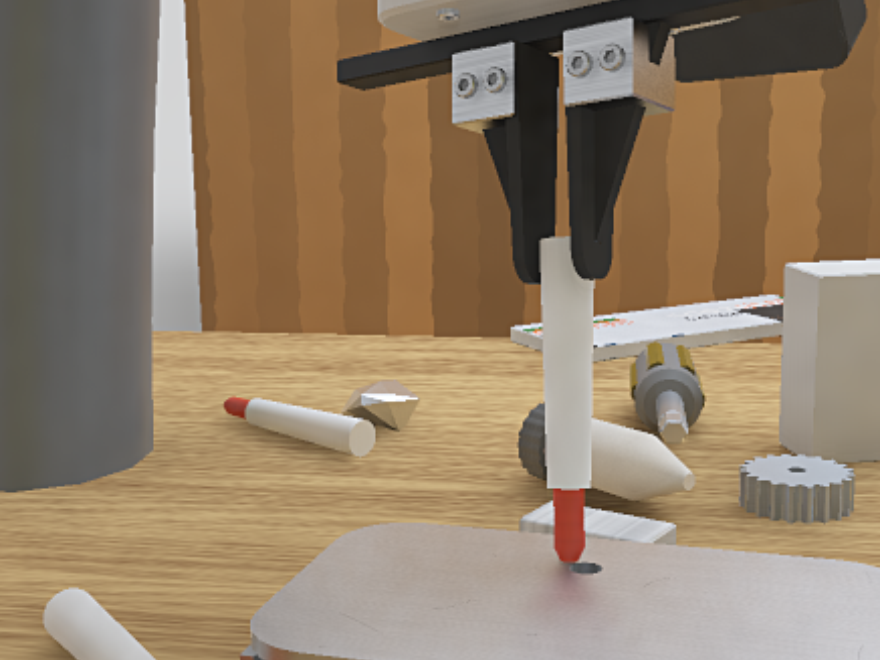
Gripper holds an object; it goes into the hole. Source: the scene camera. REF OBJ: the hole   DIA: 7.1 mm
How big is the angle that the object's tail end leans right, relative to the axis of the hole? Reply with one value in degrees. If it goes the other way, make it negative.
-1

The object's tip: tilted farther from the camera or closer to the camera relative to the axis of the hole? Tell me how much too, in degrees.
closer, 16°

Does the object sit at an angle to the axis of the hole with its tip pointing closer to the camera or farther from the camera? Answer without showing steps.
closer

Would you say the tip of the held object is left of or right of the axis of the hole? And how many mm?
left, 3.7 mm

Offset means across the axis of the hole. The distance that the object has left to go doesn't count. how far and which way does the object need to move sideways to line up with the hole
3.7 mm right
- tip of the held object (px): [569, 561]
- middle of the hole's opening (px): [586, 568]
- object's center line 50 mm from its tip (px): [567, 336]
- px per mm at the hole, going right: 4.6
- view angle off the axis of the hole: 69°
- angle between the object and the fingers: 0°
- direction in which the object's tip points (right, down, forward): [0.00, 1.00, -0.07]

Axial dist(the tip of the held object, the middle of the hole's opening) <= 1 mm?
yes
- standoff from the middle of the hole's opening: 0.7 mm
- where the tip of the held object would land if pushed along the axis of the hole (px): [569, 563]
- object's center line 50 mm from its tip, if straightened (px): [569, 340]
